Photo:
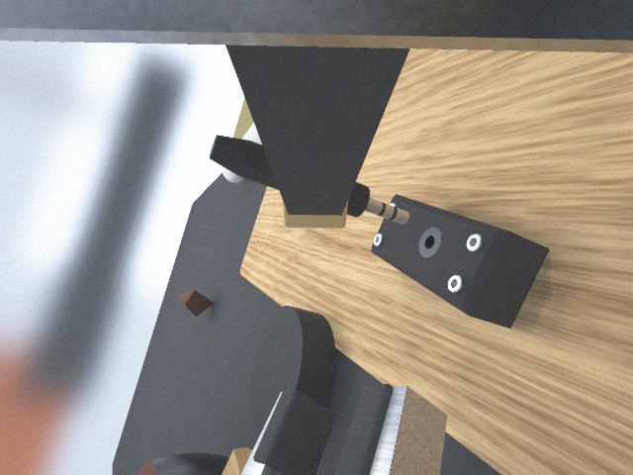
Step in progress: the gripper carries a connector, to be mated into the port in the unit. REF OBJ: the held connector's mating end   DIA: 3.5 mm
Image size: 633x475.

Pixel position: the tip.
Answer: (406, 218)

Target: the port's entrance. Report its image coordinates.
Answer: (429, 242)

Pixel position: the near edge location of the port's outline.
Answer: (433, 244)

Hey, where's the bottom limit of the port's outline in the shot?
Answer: (427, 248)

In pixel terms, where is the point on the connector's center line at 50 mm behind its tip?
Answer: (217, 148)

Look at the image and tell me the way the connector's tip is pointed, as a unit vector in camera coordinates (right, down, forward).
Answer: [0.88, 0.28, 0.37]

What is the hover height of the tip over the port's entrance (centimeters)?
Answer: 1.31 cm

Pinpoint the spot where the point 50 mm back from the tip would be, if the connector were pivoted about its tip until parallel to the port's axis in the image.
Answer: (219, 143)

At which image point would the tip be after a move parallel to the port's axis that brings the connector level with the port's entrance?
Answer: (443, 233)

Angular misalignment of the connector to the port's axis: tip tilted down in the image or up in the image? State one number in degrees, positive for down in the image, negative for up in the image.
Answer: -1

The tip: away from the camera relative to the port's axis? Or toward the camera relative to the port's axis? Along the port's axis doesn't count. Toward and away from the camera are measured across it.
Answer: toward

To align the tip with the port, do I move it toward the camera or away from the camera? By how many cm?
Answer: away, 0.40 cm

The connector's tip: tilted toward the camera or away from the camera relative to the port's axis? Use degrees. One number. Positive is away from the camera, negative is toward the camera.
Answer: -2
